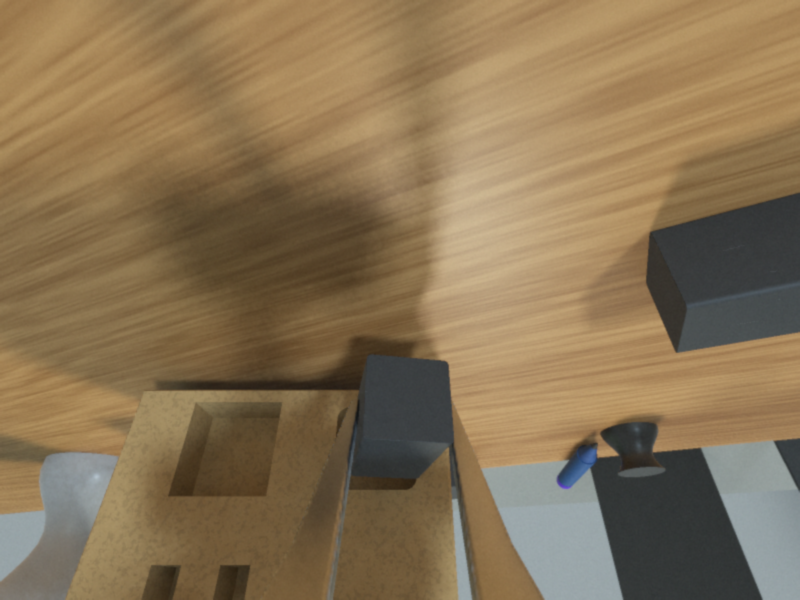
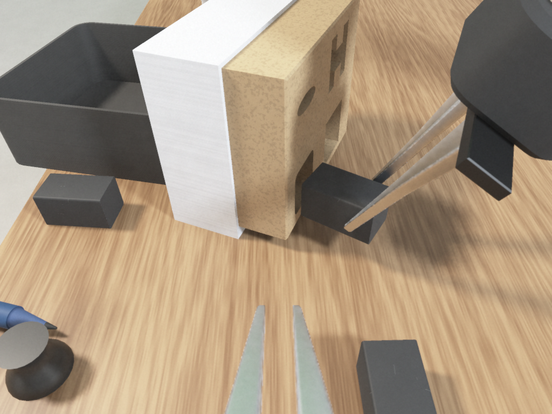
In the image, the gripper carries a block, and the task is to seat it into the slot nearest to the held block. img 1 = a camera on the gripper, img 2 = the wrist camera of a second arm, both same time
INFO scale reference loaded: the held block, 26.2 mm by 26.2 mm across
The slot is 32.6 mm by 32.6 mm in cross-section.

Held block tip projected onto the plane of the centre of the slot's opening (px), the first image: (386, 446)
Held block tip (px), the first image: (386, 441)
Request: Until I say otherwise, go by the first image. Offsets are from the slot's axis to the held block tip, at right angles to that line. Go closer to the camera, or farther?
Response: Farther.
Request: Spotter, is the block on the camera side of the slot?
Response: Yes
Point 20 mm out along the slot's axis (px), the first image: (372, 430)
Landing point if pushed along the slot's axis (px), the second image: (301, 186)
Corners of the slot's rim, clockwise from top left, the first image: (338, 407), (415, 407), (417, 490), (331, 490)
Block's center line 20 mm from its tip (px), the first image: (394, 424)
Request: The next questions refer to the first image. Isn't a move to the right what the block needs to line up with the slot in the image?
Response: No
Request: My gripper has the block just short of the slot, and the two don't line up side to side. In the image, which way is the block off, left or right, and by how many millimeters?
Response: Right, 4 mm
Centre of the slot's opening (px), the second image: (304, 182)
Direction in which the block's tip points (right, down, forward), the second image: [-0.84, -0.36, 0.41]
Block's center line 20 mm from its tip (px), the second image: (340, 200)
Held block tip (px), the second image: (311, 188)
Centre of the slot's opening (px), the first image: (375, 446)
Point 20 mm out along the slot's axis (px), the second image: (334, 189)
